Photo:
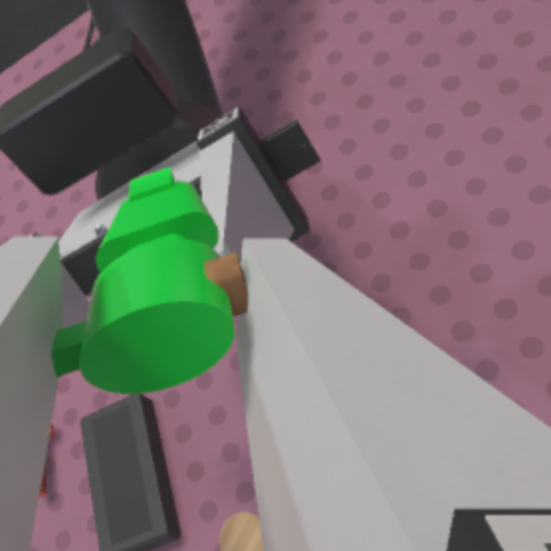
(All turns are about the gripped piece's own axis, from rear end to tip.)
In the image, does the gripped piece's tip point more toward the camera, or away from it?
Away
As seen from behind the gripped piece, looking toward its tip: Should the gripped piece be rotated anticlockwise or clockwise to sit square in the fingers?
Clockwise
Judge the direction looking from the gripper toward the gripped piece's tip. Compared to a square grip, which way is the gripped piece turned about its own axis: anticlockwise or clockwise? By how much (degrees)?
20.7° anticlockwise
